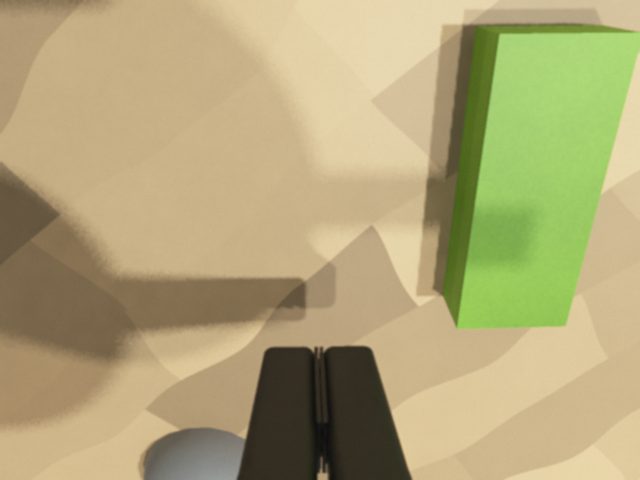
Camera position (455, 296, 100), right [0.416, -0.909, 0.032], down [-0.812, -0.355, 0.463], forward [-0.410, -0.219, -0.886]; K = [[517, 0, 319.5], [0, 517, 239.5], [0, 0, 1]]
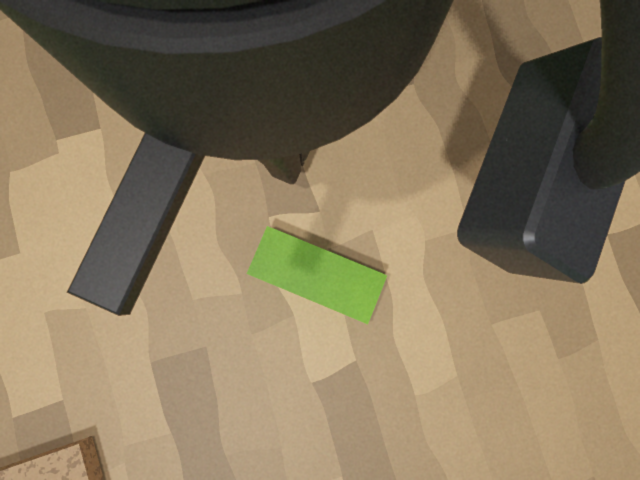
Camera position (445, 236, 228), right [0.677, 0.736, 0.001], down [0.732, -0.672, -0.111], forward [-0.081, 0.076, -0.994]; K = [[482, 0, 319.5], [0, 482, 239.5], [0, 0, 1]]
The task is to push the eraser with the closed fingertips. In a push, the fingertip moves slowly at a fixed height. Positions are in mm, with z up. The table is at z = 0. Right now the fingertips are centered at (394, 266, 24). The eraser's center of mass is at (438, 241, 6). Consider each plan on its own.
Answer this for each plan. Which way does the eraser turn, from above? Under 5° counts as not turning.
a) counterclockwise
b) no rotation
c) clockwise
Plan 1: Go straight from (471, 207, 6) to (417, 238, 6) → c
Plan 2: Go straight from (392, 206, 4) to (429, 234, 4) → b
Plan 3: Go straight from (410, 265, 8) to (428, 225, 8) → a
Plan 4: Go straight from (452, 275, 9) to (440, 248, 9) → c
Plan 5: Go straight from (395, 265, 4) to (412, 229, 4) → a
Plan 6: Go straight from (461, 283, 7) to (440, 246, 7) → c
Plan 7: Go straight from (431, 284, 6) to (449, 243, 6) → c
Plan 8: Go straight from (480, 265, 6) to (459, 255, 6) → b
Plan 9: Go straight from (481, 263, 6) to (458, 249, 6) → b
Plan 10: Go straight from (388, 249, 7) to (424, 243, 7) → a
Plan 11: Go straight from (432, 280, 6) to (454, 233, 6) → c
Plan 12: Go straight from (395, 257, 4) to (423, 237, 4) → a
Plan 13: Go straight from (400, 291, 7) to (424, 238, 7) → a
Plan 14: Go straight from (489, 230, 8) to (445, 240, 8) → a
